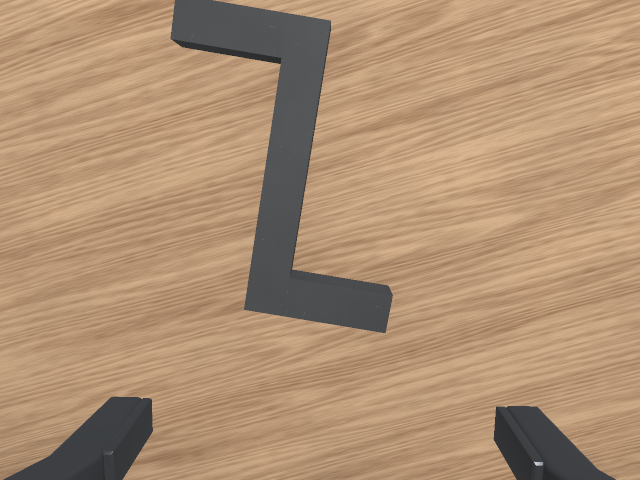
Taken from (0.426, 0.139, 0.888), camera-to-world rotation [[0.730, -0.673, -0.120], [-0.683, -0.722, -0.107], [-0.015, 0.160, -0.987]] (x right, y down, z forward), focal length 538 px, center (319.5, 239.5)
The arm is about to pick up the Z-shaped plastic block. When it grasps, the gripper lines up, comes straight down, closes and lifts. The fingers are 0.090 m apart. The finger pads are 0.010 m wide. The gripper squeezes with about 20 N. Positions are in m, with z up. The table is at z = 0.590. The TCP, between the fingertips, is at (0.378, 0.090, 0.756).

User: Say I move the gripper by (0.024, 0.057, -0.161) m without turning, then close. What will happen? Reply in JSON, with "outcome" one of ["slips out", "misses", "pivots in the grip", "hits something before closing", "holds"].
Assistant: {"outcome": "holds"}

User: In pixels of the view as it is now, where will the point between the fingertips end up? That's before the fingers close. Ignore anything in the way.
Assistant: (286, 172)

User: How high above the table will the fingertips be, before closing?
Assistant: 0.005 m

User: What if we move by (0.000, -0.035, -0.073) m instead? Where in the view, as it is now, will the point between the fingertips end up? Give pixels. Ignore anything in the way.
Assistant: (383, 389)

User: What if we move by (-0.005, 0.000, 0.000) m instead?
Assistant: (307, 431)

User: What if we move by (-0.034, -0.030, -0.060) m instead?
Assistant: (312, 452)
